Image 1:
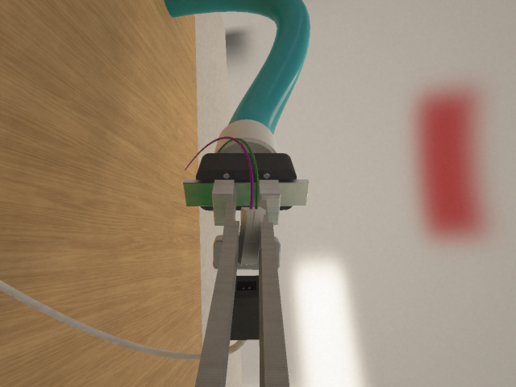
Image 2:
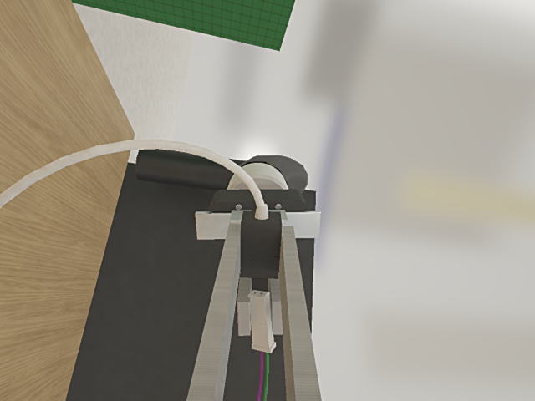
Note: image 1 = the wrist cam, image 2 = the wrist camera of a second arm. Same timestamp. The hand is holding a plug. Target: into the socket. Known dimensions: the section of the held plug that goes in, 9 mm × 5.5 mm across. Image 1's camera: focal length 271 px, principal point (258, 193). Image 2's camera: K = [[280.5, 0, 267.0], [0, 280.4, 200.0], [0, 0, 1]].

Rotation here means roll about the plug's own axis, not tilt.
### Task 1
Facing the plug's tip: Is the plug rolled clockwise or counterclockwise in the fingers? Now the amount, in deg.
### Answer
28° clockwise
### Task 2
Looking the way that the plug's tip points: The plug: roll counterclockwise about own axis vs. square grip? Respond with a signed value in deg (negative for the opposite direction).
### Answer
28
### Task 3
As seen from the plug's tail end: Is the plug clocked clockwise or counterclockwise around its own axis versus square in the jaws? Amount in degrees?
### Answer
28° counterclockwise
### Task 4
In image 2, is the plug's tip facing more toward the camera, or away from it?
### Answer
toward
